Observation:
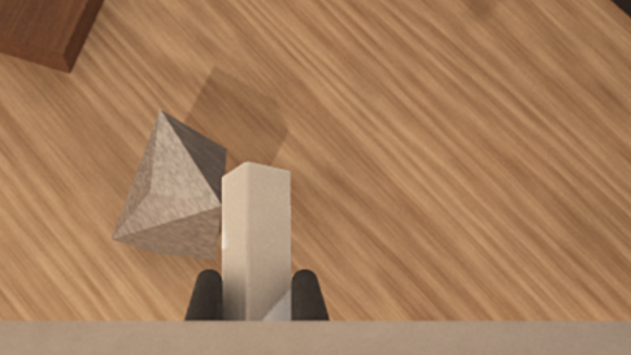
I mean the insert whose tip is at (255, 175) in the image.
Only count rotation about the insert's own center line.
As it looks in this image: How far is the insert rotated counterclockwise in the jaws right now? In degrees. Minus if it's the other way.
-31
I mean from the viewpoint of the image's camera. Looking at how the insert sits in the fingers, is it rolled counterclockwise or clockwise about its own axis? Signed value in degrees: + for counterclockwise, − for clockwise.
-31
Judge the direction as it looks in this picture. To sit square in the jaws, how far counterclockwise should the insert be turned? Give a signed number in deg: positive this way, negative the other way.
31
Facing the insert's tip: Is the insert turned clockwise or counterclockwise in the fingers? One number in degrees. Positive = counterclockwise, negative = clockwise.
31
